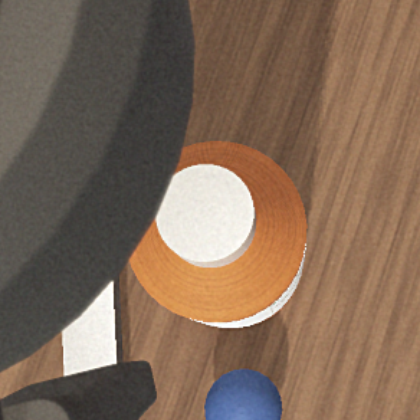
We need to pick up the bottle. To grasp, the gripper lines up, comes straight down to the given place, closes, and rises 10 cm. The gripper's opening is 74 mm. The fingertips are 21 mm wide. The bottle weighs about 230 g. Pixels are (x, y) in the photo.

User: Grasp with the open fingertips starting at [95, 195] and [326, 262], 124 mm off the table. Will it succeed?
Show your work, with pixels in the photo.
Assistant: Way in: clear.
The fingers overlap it by 22 mm from their tips.
Width at the pads: 27 mm
Once gripped, the pads press on it head-on.
Weight: about 230 g
Center of mass: [224, 243], 2 mm horizontally from the middle of where it's gripped
The pads can hold that.
Answer: Yes
